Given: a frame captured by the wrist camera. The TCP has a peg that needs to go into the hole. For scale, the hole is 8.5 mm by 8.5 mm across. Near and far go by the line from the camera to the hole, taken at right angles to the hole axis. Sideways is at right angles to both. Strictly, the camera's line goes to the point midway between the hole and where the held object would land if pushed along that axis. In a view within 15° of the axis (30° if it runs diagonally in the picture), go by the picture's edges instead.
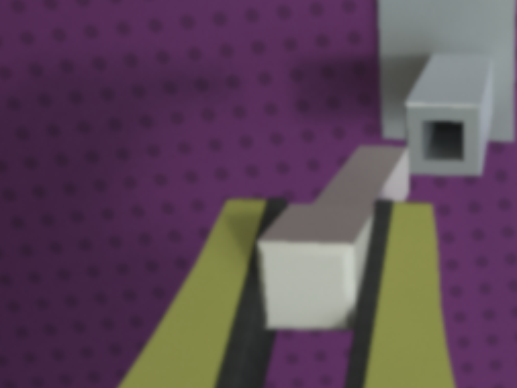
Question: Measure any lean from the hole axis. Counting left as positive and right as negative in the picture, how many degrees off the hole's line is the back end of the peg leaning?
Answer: 2.3°
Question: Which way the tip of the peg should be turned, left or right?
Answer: It should be turned to the left.
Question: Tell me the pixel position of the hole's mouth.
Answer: x=443, y=140
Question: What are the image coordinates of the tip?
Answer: x=384, y=168
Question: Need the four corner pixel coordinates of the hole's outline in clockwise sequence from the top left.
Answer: x=421, y=120, x=464, y=121, x=464, y=160, x=422, y=160
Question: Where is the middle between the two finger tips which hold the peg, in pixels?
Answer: x=337, y=216
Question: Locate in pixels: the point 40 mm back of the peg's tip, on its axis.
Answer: x=316, y=274
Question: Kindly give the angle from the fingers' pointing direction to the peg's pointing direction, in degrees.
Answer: 33.9 degrees
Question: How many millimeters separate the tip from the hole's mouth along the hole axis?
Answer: 24.3 mm
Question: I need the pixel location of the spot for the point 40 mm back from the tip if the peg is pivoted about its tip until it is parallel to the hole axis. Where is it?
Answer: x=327, y=280
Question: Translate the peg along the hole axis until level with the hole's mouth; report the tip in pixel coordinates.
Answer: x=406, y=126
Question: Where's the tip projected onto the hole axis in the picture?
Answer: x=427, y=184
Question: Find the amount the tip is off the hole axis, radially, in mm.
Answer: 7.9 mm
